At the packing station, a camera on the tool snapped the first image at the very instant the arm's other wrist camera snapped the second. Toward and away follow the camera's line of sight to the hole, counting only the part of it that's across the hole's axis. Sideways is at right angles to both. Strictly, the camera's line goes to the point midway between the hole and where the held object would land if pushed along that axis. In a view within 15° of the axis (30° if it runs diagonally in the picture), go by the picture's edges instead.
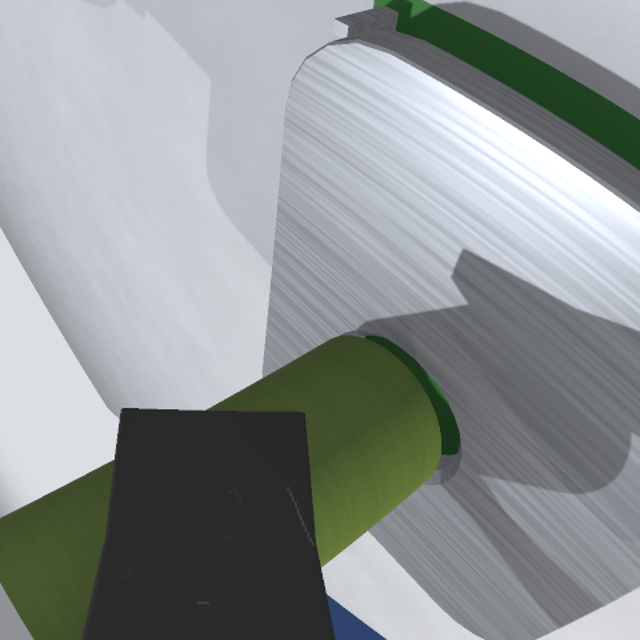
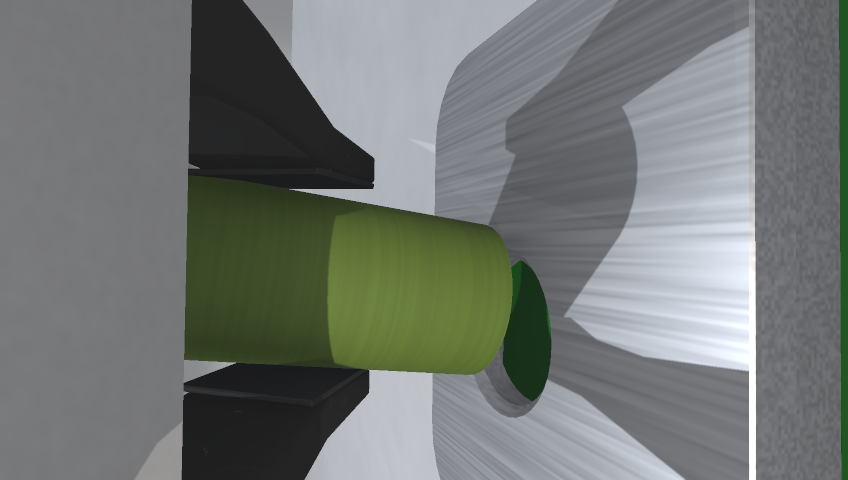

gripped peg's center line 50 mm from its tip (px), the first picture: (109,584)
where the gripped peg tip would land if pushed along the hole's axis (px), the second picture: (502,297)
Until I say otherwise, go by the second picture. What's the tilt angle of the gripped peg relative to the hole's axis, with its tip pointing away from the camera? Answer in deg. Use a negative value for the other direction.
1.9
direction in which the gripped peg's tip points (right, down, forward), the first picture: [0.79, -0.35, 0.50]
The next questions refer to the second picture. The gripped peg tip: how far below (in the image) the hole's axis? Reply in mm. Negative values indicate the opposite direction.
-6.5
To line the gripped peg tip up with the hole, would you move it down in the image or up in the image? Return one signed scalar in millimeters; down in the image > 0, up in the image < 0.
6.5
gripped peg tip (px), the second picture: (471,297)
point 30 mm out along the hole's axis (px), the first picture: (259,508)
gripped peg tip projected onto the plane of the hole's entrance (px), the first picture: (400,392)
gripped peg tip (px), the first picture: (371,414)
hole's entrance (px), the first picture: (390,411)
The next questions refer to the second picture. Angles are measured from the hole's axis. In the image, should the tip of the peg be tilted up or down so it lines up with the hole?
up
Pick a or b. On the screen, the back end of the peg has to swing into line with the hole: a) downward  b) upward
a
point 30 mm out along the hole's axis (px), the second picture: (353,337)
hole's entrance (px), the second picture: (501,330)
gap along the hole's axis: 7.0 mm
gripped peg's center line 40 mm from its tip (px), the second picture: (256,272)
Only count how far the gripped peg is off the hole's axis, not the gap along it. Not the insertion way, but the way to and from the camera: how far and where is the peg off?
1.2 mm too close to the camera
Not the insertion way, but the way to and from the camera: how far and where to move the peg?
1.2 mm farther from the camera
